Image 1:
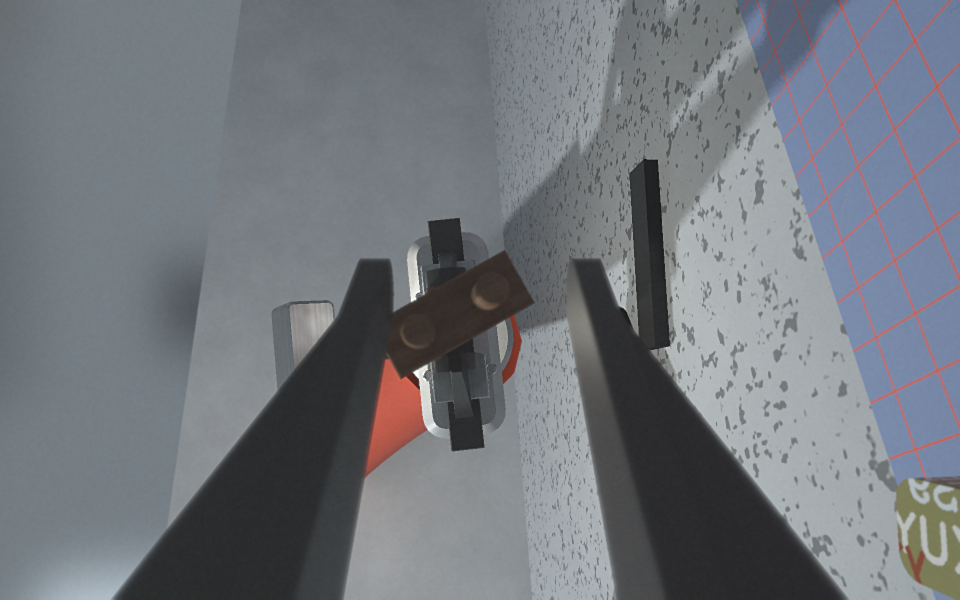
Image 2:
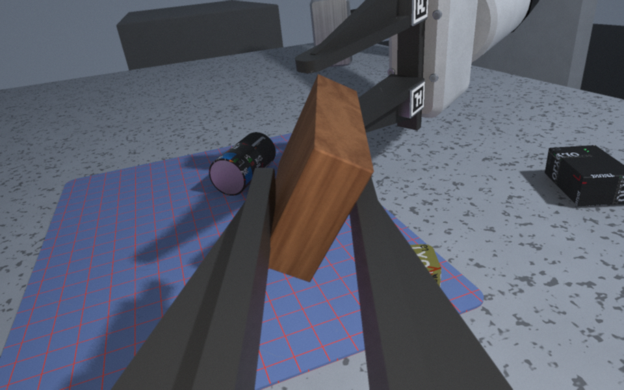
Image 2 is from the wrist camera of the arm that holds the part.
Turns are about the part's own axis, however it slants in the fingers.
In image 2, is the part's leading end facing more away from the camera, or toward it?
away
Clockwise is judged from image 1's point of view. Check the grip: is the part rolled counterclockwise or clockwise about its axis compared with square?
counterclockwise
